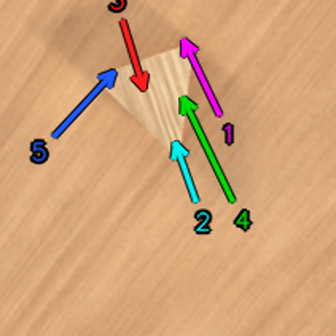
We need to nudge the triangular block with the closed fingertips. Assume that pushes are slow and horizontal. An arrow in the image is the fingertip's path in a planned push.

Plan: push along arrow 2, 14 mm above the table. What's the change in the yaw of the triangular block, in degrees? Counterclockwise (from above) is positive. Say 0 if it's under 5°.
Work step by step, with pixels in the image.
The push goes from [195, 200] to [175, 143].
In the image, it goes mostly up.
The center of mass is at [157, 91].
The push's line passes through the center of mass.
Pushing up, through the center of mass, slides it with almost no turn.
Answer: 0
